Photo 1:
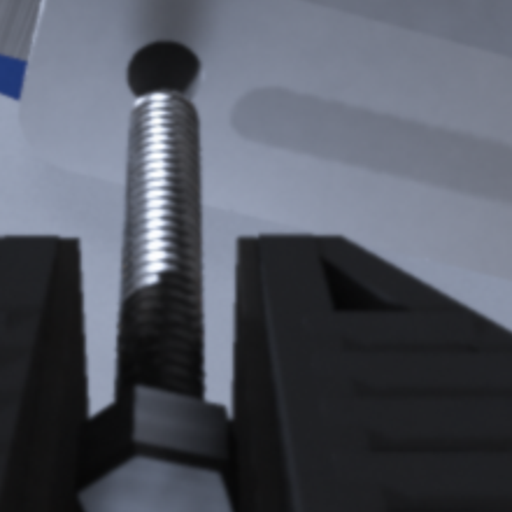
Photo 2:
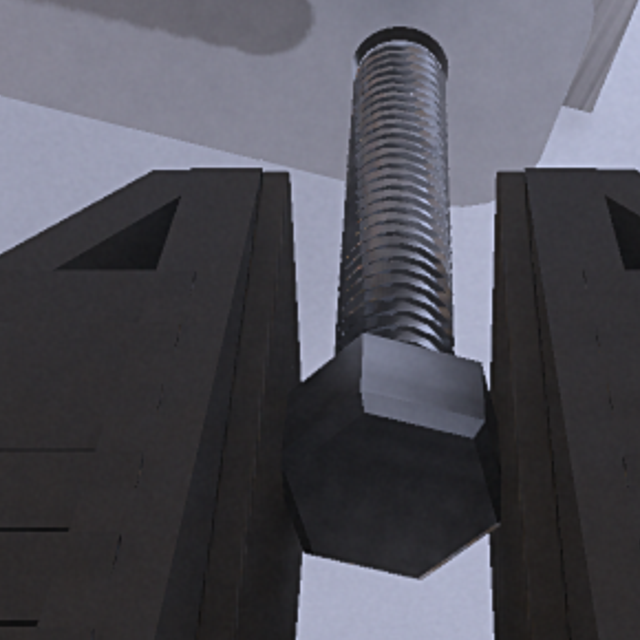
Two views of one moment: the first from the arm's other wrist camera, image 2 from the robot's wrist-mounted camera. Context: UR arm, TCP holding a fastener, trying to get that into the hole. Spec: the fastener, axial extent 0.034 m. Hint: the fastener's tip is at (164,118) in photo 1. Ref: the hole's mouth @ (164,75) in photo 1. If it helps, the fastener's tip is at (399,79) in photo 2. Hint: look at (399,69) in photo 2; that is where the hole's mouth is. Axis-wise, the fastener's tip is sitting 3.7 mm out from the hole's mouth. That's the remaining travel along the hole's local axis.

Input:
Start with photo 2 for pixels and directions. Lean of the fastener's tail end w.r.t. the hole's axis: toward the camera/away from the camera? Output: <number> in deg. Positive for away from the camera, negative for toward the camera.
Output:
-4

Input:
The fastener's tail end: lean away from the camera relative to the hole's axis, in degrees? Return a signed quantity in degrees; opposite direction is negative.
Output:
-4

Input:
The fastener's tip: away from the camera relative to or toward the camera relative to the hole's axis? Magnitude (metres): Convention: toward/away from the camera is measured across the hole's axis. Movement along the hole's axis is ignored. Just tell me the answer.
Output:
toward, 0.0014 m

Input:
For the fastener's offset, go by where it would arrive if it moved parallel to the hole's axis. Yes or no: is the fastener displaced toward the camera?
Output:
Yes

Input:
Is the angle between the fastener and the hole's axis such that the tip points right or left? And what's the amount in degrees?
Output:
0°
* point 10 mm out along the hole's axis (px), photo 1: (163,147)
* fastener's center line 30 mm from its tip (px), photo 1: (158,444)
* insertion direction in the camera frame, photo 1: [0.03, -0.57, 0.82]
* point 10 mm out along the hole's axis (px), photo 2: (398,164)
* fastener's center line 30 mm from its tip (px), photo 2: (393,425)
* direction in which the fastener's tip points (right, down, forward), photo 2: [0.02, -0.48, 0.88]
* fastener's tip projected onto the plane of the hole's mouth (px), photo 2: (400,47)
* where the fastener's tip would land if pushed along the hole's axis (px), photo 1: (164,93)
